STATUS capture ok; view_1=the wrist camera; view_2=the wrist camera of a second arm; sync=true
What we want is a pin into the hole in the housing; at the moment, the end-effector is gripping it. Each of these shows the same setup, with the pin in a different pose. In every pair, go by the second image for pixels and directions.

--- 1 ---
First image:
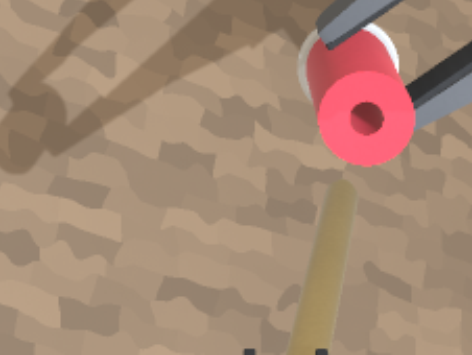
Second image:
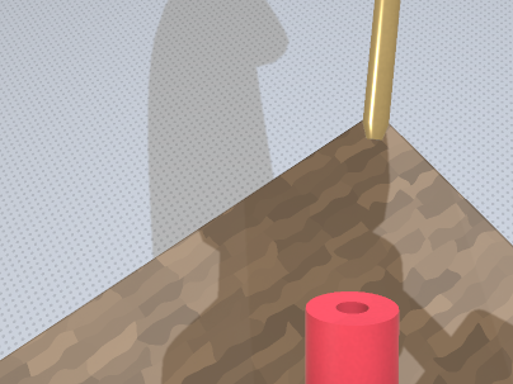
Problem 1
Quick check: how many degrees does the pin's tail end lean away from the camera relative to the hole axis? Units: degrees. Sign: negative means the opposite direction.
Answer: 10
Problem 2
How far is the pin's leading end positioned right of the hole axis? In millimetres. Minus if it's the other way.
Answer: 3.9
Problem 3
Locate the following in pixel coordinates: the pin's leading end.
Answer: [374, 139]
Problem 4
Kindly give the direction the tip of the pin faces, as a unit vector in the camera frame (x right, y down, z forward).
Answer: [-0.11, 0.98, -0.14]

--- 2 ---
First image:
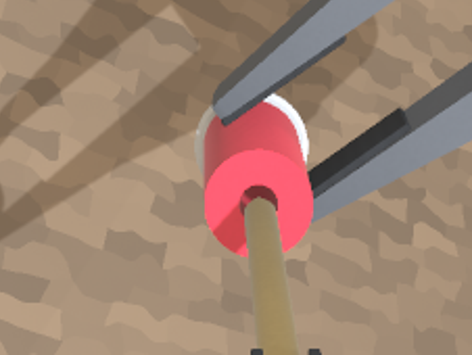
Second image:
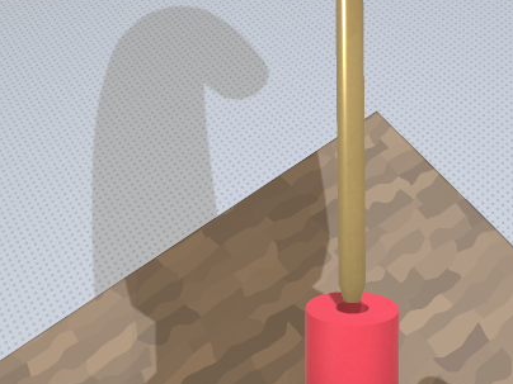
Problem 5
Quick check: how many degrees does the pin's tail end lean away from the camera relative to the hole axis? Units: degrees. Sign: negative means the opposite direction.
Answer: 0
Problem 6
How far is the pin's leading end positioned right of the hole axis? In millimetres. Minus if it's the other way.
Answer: 0.0
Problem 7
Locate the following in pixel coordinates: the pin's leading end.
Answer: [352, 300]
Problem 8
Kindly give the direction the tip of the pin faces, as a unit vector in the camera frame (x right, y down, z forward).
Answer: [0.01, 1.00, 0.02]

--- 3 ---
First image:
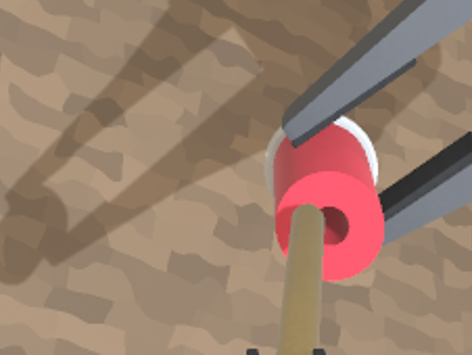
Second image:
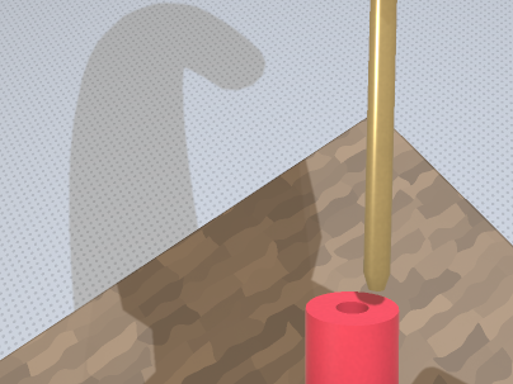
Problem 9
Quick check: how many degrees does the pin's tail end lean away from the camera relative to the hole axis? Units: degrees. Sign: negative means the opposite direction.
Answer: 4
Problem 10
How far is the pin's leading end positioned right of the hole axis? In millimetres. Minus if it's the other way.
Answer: 4.3
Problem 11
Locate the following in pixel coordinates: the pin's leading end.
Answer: [376, 288]
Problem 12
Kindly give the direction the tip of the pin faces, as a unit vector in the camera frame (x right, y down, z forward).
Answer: [-0.03, 1.00, -0.04]

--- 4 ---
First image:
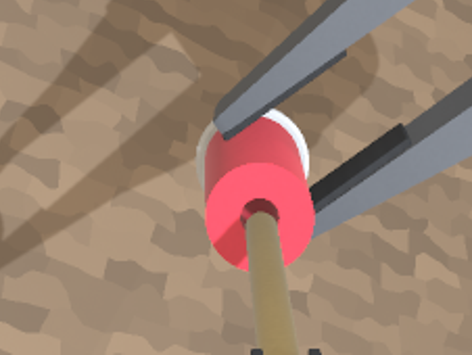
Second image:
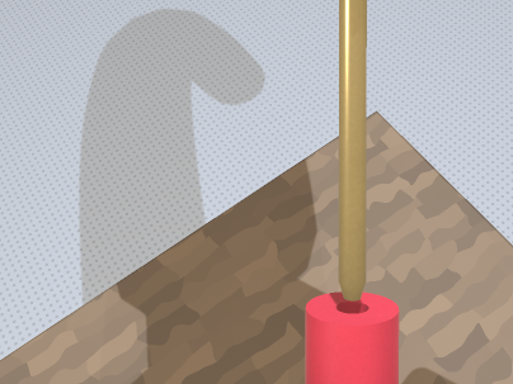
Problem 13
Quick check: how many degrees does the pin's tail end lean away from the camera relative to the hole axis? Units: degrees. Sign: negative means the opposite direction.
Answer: 0
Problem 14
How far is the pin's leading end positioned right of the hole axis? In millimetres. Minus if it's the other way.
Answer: 0.0
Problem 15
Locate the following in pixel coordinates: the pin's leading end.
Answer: [352, 297]
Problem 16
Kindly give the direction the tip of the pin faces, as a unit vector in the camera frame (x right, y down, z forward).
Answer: [0.00, 1.00, 0.03]

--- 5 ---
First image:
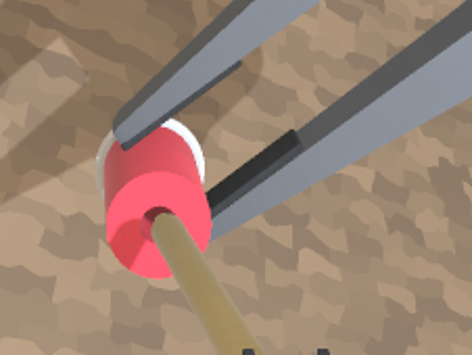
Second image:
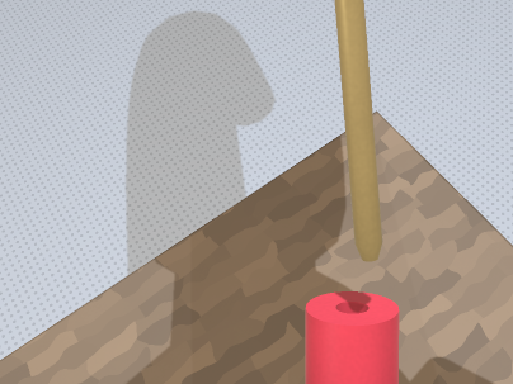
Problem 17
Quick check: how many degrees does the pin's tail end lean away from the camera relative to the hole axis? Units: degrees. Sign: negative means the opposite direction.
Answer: -7
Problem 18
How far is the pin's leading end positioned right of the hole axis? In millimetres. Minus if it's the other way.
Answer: 3.1
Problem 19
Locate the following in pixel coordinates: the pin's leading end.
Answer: [369, 258]
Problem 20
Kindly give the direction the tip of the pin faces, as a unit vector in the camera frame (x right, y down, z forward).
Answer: [0.09, 0.99, 0.15]

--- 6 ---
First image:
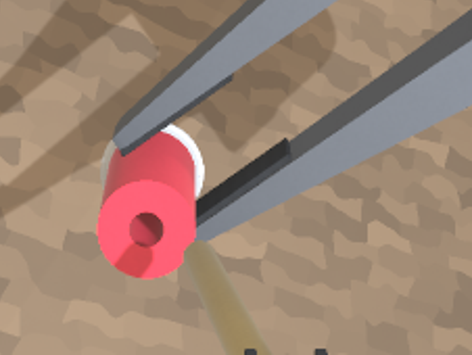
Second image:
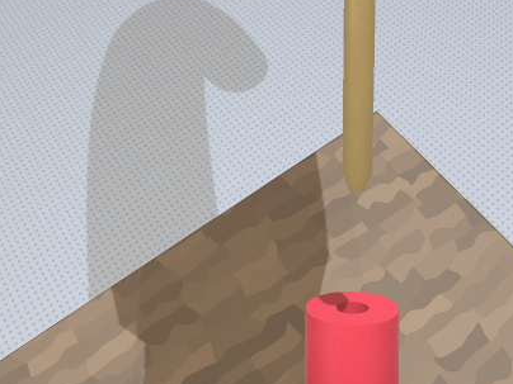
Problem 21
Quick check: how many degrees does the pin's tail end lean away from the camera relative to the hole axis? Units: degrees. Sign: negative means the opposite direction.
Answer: -11
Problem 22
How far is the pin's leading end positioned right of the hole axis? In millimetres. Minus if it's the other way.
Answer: 0.8
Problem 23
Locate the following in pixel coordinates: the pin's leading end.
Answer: [357, 188]
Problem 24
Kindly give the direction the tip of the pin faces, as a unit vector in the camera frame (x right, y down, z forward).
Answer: [0.00, 0.98, 0.22]
